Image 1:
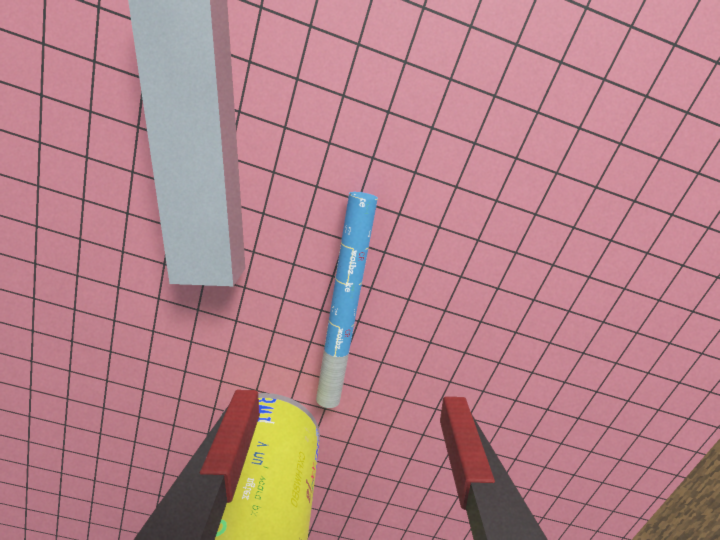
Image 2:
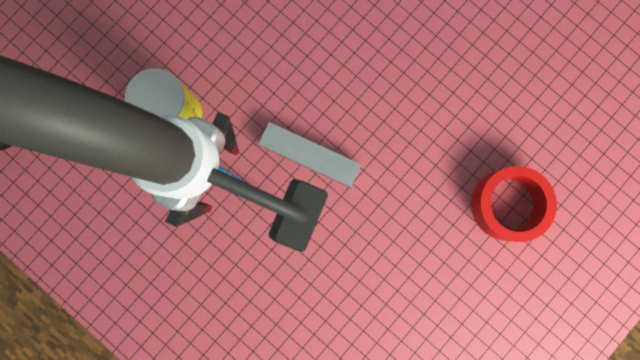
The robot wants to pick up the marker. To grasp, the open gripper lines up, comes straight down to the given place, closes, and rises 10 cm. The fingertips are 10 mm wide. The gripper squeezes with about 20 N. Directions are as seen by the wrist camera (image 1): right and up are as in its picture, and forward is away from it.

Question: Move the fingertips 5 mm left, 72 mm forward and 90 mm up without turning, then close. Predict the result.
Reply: It's held firmly, and lifts cleanly.

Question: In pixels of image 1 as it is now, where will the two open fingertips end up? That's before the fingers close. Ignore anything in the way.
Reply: (282, 199) and (406, 203)

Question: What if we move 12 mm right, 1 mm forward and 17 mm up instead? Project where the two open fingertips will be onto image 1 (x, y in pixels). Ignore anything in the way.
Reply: (292, 358) and (473, 364)

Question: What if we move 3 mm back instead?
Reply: (257, 406) and (442, 412)

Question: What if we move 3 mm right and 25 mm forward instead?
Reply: (279, 385) and (436, 390)

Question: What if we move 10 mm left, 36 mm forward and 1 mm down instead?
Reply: (257, 380) and (405, 384)
